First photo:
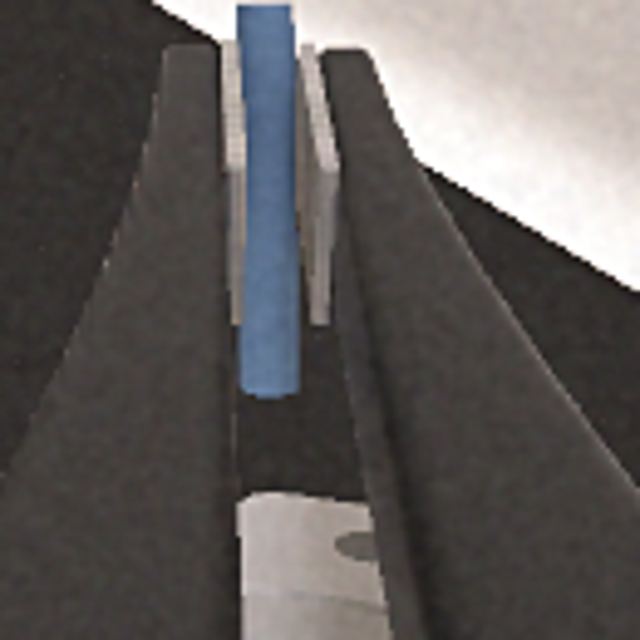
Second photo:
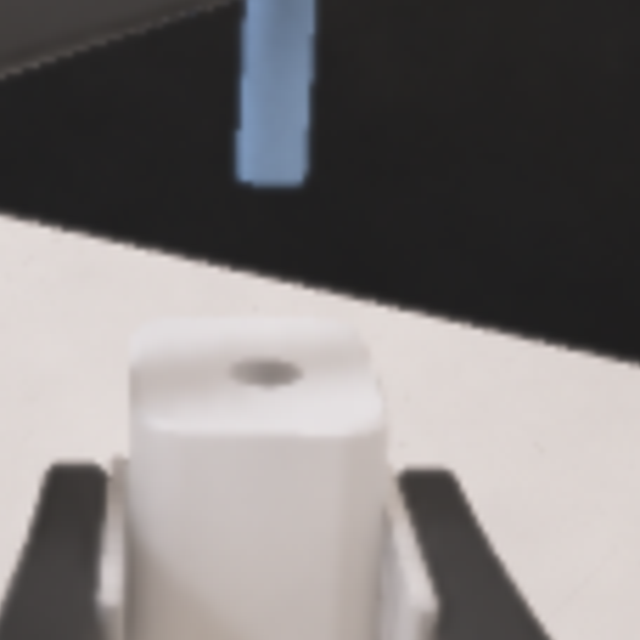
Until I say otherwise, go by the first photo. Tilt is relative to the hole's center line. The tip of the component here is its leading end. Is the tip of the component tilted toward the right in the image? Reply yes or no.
yes

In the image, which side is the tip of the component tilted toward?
Right

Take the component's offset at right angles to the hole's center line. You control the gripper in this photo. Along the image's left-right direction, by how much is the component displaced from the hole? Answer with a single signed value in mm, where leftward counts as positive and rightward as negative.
+10 mm

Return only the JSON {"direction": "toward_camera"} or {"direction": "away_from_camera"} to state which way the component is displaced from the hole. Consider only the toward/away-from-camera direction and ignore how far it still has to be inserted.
{"direction": "away_from_camera"}

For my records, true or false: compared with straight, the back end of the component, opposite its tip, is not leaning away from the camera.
False
